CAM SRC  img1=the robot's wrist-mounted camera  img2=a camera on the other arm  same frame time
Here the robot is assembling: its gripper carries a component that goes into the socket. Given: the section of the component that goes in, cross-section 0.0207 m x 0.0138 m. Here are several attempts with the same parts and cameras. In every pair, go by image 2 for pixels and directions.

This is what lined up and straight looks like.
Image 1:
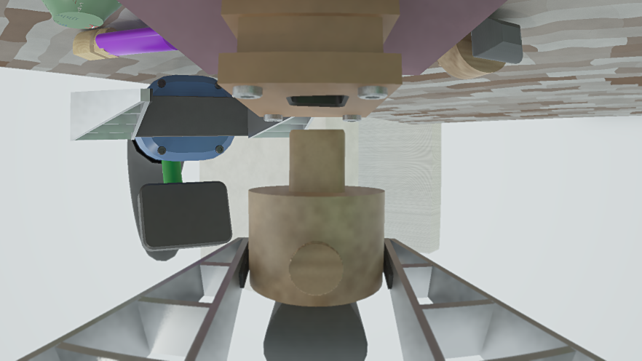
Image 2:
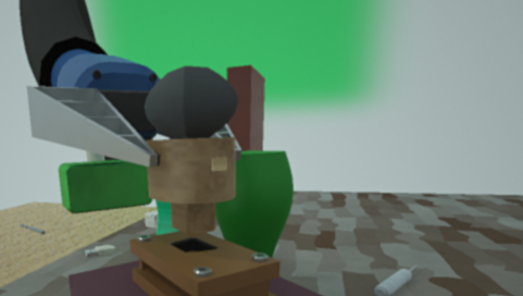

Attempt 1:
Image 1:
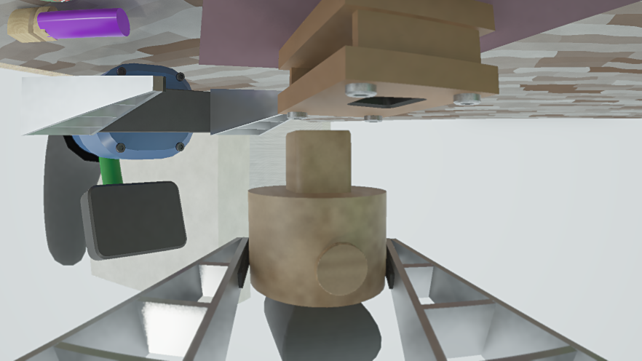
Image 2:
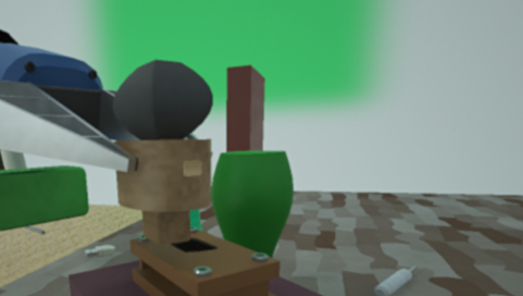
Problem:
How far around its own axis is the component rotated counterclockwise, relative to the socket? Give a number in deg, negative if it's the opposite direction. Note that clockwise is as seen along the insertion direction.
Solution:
+2
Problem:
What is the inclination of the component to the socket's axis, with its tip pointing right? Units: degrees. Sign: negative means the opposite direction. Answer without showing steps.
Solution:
-1
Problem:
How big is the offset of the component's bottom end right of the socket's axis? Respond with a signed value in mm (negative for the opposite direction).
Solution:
-12.0

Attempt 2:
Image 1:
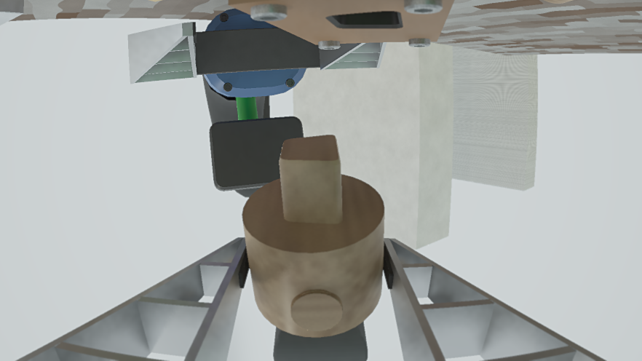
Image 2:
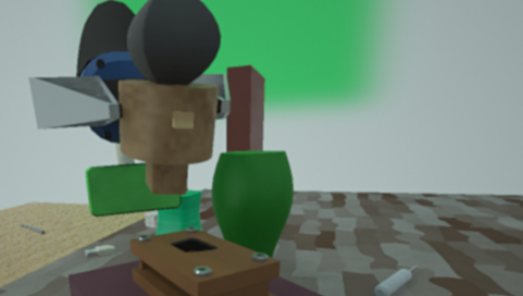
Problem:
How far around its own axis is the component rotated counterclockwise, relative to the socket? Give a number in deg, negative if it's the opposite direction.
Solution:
-14
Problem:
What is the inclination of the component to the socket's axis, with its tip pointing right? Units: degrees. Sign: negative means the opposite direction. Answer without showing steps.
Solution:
-5
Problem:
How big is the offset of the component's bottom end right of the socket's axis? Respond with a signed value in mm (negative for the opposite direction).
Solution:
-11.0

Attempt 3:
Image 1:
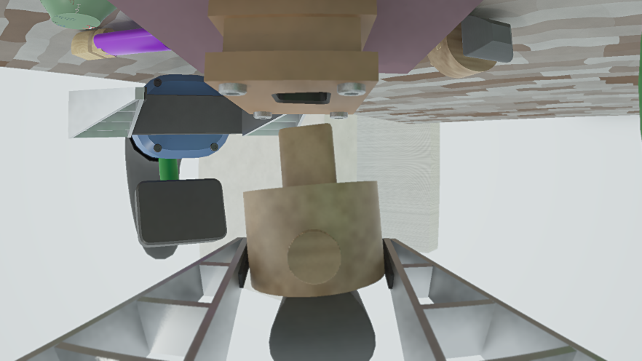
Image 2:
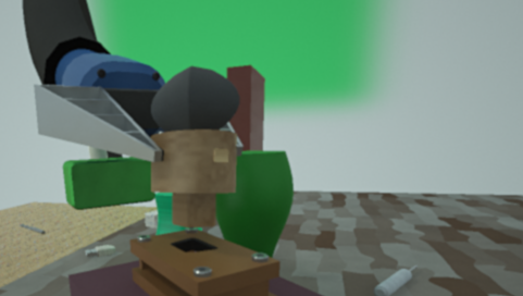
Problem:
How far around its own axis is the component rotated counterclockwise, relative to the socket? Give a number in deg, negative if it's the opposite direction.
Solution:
0
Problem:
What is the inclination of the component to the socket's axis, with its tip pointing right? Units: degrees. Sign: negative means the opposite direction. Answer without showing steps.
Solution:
-2
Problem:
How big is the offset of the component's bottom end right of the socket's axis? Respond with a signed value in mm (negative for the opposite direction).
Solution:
+0.1

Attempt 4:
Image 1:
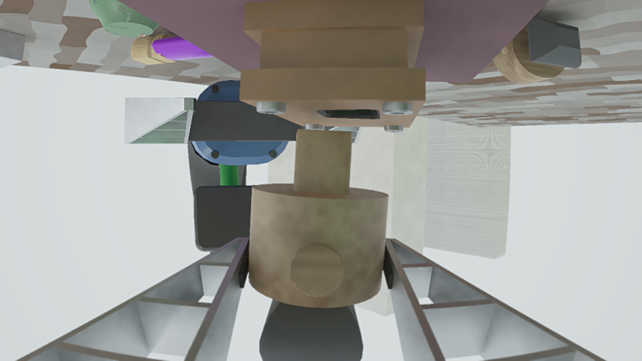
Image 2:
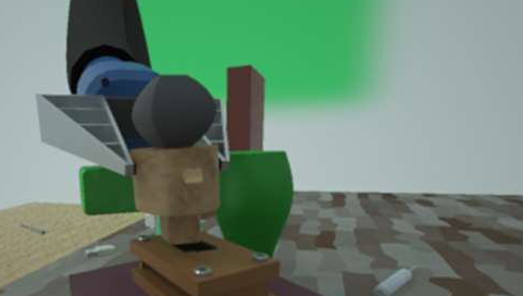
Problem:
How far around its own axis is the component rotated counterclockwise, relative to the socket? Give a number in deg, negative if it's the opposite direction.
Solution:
-10
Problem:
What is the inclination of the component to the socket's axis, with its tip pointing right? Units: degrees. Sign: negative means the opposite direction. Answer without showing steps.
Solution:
+2
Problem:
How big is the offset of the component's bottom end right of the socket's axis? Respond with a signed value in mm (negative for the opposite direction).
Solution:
-5.8
